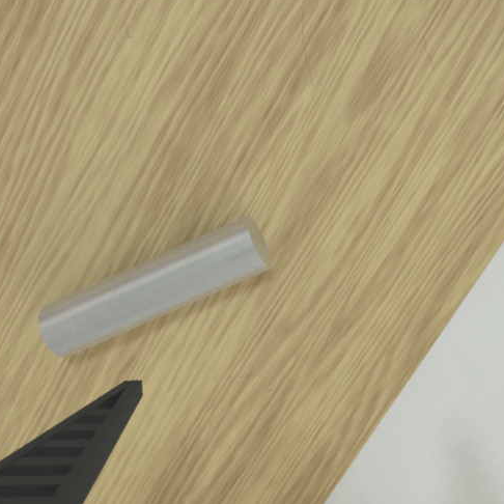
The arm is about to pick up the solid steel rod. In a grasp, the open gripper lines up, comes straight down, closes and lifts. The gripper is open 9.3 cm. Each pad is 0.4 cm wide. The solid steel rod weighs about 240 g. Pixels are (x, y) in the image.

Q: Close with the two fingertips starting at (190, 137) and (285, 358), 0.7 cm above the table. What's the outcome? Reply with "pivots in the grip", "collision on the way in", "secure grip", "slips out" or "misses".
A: secure grip
